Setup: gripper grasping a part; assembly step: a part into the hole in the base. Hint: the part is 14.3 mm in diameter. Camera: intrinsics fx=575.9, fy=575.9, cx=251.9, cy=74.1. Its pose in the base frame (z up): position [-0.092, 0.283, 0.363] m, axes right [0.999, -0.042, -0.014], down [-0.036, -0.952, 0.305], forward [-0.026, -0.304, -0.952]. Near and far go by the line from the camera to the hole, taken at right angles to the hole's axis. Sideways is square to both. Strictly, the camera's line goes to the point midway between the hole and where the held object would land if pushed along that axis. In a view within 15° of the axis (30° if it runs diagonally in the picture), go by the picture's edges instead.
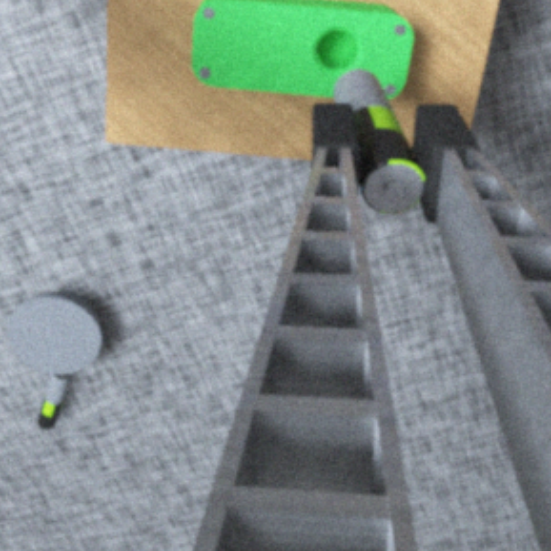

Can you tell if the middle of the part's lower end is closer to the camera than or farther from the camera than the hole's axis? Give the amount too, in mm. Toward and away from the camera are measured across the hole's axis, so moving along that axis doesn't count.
0.4 mm closer
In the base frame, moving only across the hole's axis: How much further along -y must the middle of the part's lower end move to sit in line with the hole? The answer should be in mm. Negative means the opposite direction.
+0.4
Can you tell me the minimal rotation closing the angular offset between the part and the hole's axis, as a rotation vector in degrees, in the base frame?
[-6, 0, 0]
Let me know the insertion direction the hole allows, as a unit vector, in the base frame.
[0.00, 0.00, -1.00]
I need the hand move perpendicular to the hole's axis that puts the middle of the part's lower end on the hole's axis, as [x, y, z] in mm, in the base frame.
[0.0, -0.4, 0.0]
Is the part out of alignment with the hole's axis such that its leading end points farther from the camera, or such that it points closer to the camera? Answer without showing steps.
Closer
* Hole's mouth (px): (337, 51)
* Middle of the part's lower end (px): (357, 90)
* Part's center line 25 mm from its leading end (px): (372, 131)
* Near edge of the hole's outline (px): (329, 33)
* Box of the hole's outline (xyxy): [317, 31, 358, 71]
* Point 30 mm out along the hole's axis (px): (349, 76)
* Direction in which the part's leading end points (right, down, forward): [0.00, -0.41, 0.91]
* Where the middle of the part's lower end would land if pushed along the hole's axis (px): (337, 50)
